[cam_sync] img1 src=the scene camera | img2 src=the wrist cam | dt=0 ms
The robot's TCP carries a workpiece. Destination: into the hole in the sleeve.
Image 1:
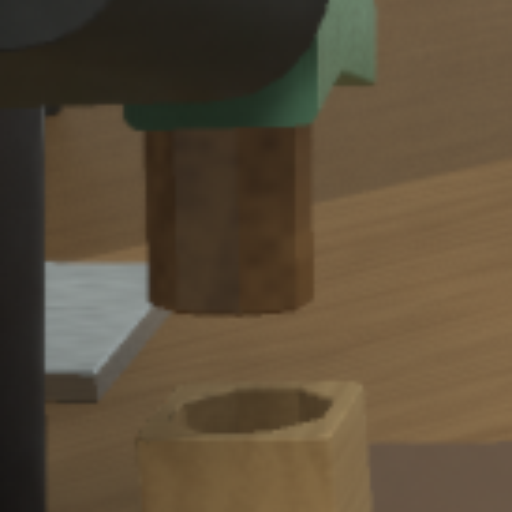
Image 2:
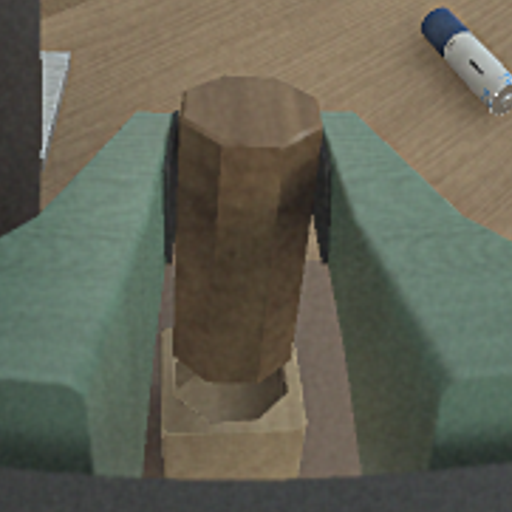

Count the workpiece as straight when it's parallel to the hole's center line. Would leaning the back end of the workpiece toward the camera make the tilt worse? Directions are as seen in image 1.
No
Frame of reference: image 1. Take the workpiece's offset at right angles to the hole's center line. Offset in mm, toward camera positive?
4 mm
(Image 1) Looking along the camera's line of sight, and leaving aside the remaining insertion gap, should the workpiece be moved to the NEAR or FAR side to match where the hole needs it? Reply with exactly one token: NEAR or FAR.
FAR
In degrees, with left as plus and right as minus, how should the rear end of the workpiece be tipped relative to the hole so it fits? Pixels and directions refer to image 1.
+4°
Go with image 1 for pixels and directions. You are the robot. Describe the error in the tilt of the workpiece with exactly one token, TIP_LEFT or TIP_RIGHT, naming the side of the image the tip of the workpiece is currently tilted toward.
TIP_LEFT
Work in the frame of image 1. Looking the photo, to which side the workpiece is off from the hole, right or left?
Left
